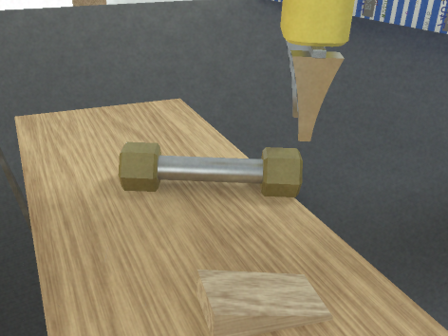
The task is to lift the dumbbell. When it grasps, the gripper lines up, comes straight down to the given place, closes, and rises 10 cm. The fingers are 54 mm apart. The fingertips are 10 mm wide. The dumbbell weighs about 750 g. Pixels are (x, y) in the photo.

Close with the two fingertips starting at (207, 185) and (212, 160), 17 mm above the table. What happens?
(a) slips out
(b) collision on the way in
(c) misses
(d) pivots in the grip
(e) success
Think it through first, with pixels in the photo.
Way in: clear.
The fingers overlap it by 15 mm from their tips.
Width at the pads: 24 mm
Once gripped, the pads press on it head-on.
Weight: about 750 g
Center of mass: (210, 169), 0 mm horizontally from the middle of where it's gripped
The pads can hold that.
Answer: e
